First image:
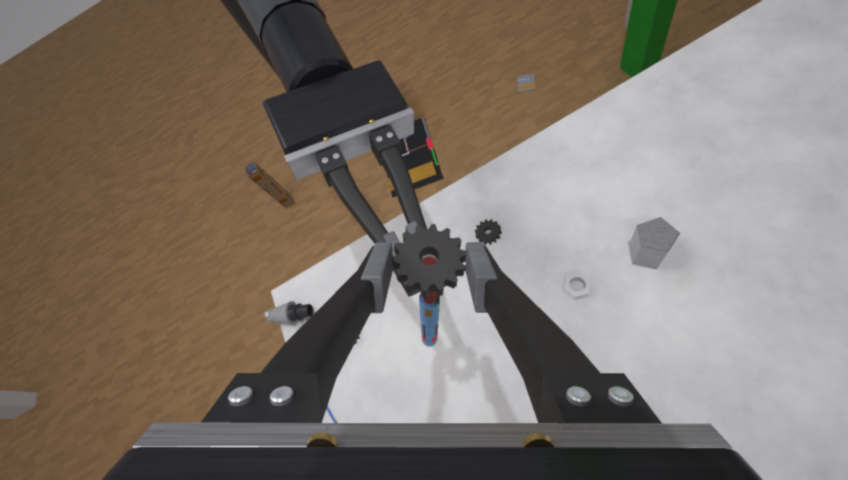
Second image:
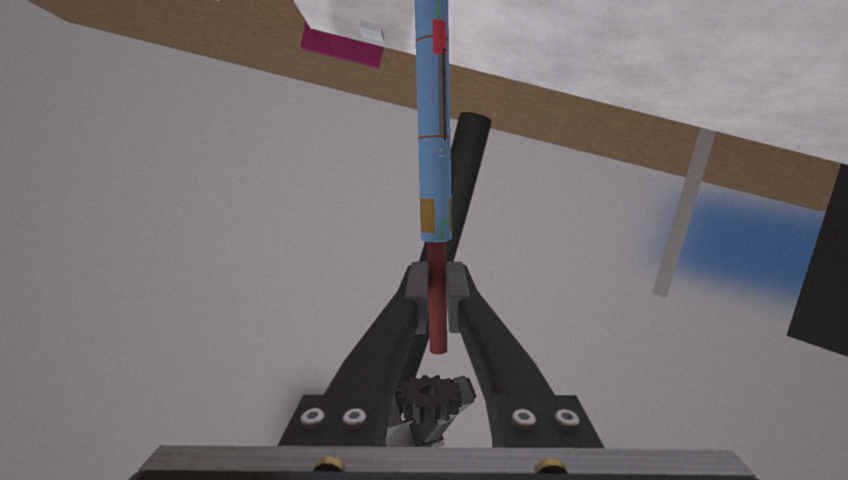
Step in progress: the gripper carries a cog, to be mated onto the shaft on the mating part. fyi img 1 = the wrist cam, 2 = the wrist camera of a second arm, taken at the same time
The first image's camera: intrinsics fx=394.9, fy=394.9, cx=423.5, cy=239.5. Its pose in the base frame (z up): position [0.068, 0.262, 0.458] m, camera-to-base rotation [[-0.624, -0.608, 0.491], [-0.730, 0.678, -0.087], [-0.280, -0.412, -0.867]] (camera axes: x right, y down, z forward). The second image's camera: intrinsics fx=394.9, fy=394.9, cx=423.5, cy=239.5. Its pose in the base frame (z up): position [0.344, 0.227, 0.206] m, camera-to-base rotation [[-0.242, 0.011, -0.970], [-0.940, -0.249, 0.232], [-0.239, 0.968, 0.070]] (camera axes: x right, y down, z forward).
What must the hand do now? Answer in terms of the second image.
Move the cog 5.4 mm to the right and 10.8 mm nearer to the camera. Then push it straight on.
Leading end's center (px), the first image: [429, 263]
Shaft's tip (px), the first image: [429, 263]
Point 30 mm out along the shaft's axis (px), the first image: [429, 236]
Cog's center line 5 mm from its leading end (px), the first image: [429, 258]
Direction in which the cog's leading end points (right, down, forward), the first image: [0.01, 0.48, 0.88]
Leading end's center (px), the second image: [428, 390]
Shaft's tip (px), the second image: [438, 350]
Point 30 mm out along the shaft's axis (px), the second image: [439, 409]
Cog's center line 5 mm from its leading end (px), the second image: [428, 399]
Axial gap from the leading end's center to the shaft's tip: 25.9 mm
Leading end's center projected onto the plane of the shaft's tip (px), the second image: [427, 341]
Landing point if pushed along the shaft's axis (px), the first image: [429, 284]
